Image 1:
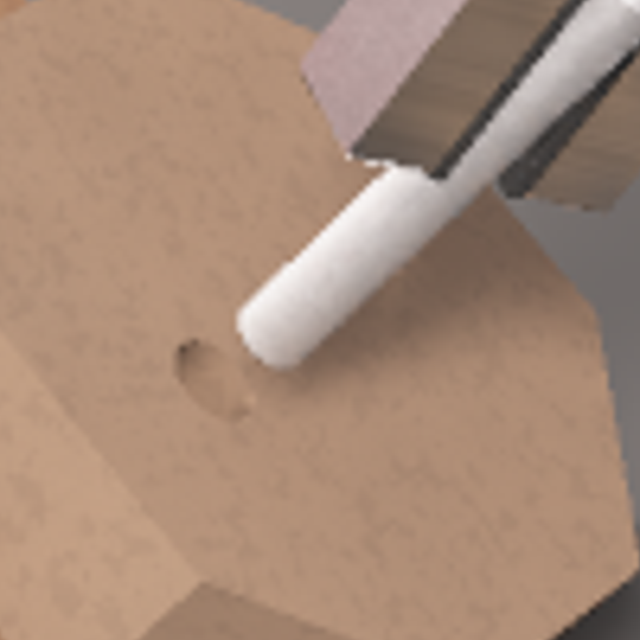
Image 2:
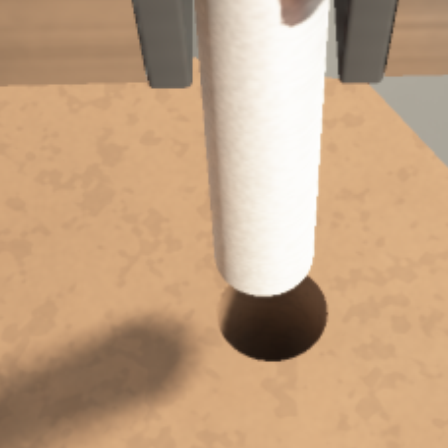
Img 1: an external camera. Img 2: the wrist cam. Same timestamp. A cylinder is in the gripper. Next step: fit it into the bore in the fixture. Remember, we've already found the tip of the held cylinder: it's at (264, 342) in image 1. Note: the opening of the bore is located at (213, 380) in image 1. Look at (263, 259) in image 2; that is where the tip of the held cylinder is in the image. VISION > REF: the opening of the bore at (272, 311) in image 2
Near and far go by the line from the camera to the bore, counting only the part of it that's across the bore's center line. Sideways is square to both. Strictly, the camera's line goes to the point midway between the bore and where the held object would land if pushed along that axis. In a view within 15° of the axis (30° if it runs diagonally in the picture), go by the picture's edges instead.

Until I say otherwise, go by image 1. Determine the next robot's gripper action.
Move the cylinder 0.8 mm up in the image. Then push it straight in.
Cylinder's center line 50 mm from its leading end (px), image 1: (586, 35)
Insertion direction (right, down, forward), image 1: [-0.57, 0.63, 0.52]
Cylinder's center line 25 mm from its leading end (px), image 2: (261, 34)
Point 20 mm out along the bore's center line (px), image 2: (272, 168)
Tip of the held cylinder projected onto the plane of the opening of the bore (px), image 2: (264, 306)
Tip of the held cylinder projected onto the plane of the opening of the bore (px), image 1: (219, 385)
